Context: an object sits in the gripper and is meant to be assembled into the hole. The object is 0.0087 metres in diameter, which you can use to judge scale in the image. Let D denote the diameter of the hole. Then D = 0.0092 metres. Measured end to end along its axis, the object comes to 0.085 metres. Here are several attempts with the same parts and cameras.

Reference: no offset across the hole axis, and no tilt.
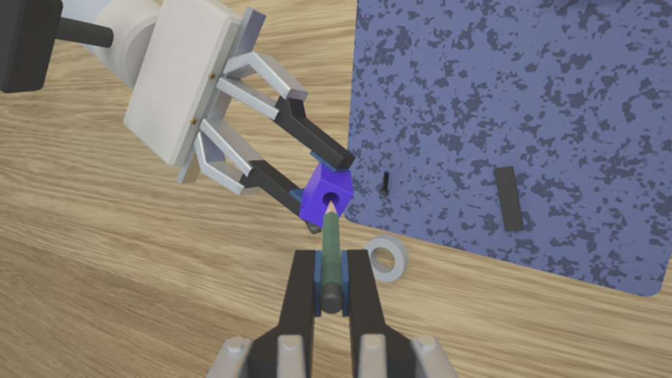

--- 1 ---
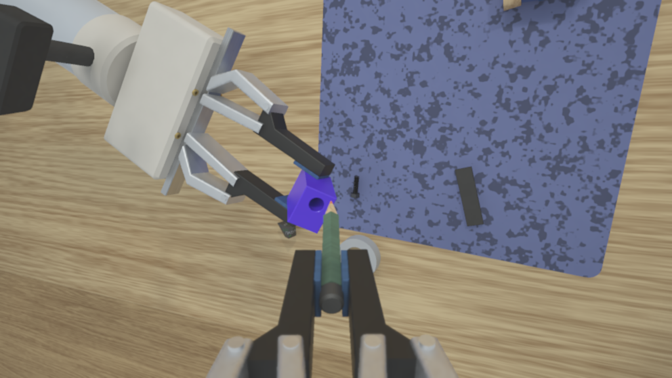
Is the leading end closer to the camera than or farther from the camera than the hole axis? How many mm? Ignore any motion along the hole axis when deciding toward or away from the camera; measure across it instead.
Closer, 10.6 mm

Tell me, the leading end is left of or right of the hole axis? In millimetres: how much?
Right, 8.4 mm

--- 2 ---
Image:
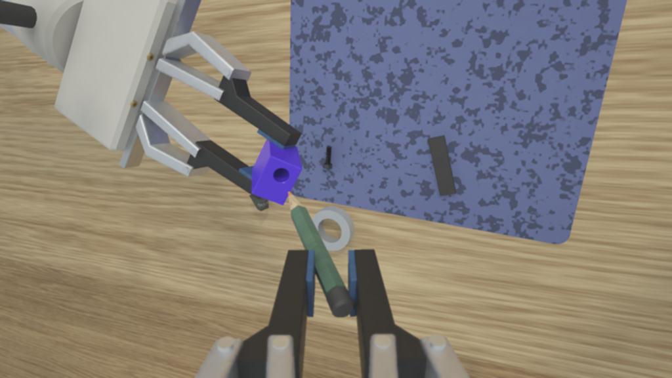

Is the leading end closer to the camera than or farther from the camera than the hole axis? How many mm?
Closer, 0.8 mm

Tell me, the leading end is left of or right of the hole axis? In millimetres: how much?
Right, 2.9 mm

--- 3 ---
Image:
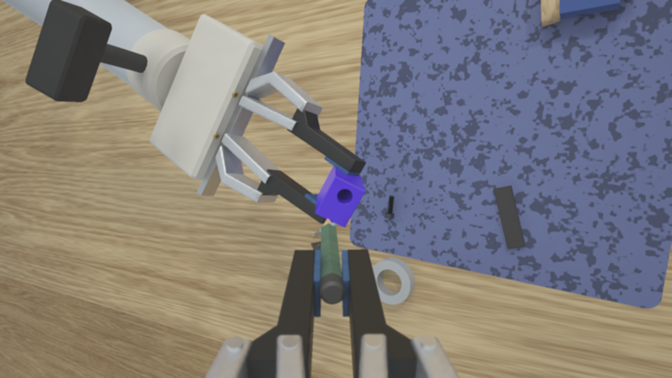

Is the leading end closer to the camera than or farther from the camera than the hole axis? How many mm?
Farther, 5.9 mm

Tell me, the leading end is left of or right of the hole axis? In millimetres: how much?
Left, 10.2 mm

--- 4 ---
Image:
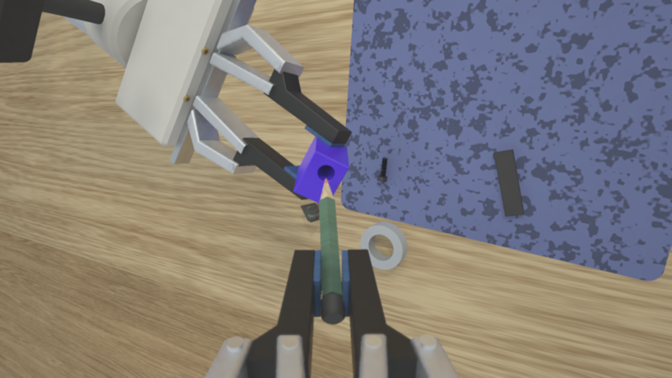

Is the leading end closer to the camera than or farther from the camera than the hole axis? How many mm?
Farther, 1.7 mm

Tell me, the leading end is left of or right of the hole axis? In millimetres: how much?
0.0 mm

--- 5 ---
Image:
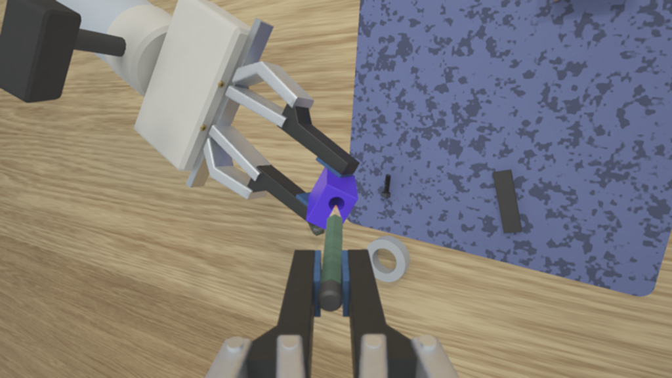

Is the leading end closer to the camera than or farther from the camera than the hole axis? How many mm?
Closer, 4.2 mm

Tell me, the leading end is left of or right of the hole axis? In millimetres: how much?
Left, 0.4 mm

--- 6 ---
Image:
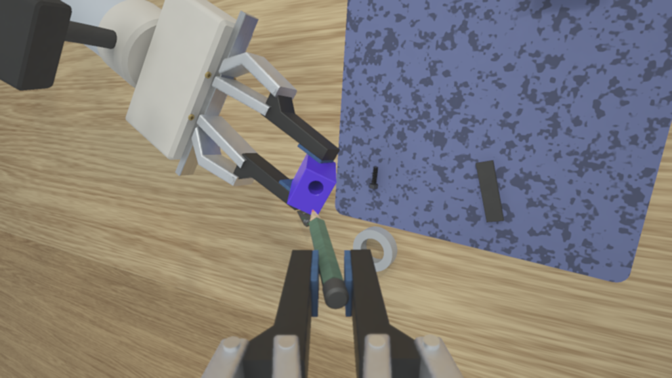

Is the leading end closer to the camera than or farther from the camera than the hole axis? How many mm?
Farther, 2.3 mm

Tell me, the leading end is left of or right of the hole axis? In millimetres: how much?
Left, 0.6 mm

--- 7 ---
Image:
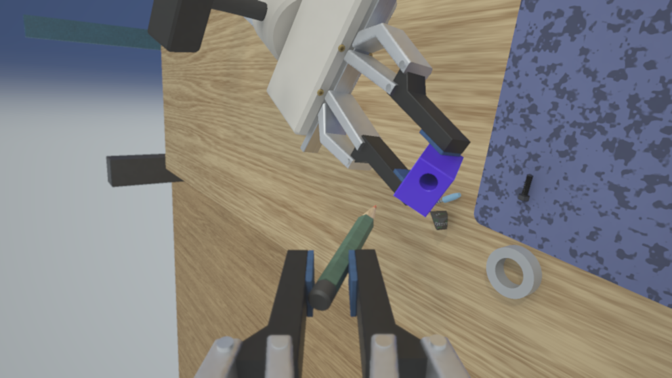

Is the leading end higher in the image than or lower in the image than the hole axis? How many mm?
Lower, 16.8 mm

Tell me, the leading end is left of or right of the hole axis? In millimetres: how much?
Left, 25.9 mm
